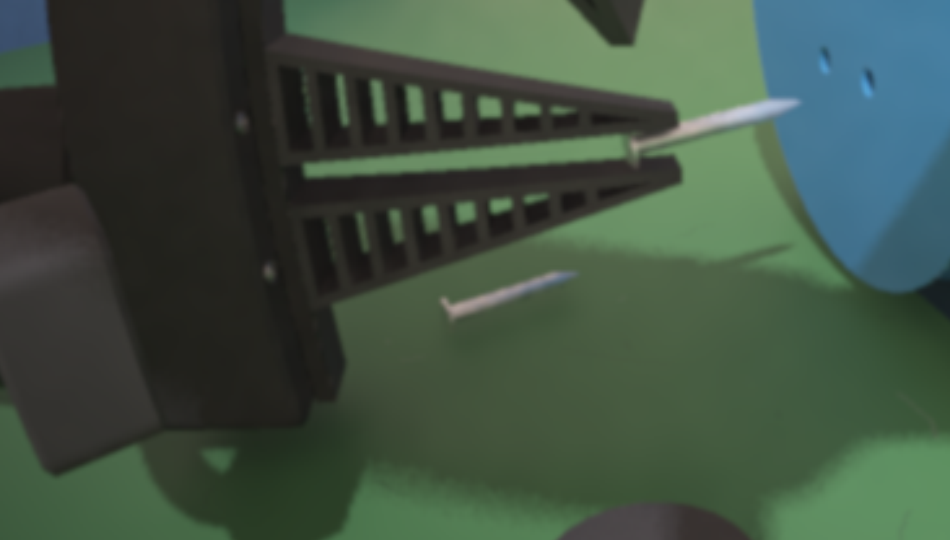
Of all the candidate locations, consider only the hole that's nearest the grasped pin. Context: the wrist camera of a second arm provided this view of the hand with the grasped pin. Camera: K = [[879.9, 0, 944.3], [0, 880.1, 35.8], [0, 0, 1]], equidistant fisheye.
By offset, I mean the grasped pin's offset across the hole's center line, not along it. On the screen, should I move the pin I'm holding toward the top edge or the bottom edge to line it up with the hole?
top
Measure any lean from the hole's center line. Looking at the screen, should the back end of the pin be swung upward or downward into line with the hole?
upward
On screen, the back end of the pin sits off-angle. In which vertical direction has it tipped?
Down
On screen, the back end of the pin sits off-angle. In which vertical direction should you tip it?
Up
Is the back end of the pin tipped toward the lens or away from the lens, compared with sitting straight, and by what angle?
Toward the lens, 5°
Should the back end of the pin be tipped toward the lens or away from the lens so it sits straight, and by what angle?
Away from the lens, 5°
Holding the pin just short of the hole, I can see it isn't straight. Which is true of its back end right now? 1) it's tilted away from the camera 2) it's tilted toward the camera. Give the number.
2
